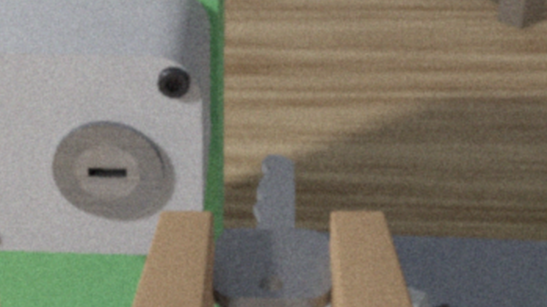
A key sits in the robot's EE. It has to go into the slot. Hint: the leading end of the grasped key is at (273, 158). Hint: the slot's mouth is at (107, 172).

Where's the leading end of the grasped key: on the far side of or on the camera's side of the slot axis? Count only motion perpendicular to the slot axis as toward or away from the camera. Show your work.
Tip at (273, 158), slot at (107, 172)
Gap along the axis ≈ 9.5 mm
Pushed straight in, it lands at (273, 132)
Its miss has a component of 60.3 px towards the camera
Scale that way ≈ 4.06 px/mm
Offset = 60.3 / 4.06 = 14.9 mm
Final answer: camera's side
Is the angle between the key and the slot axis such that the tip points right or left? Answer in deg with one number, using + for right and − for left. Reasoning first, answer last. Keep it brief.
Tip at (273, 158)
30 mm back along its center line: (272, 248)
If it were straight, that would be at (274, 253)
The difference has a component of 2.5 px left
At about 5.84 px/mm, that's 2.5 / 5.84 = 0.4 mm
Its back end leans asin(0.4 / 30) = 1° that way, so its tip points right
Final answer: 1
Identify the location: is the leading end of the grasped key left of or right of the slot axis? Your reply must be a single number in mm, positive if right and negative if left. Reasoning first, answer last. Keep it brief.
Tip at (273, 158), slot at (107, 172)
Gap along the axis ≈ 9.5 mm
Pushed straight in, it lands at (273, 132)
Its miss has a component of 160.2 px right
Scale that way ≈ 4.84 px/mm
Offset = 160.2 / 4.84 = 33.1 mm
Final answer: 33.1
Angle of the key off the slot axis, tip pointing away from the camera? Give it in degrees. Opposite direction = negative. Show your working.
If it were straight, the key would be seen about 33° from end-on
It's seen about 31° from end-on
Its back end leans 33 - 31 = 2° towards the camera, so its tip points away from the camera
Final answer: 2
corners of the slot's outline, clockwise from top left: (87, 167), (126, 168), (127, 178), (88, 176)
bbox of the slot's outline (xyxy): [87, 167, 127, 178]
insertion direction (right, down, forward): [0.06, -0.51, 0.86]
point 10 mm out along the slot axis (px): (100, 200)
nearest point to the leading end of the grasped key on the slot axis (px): (101, 198)
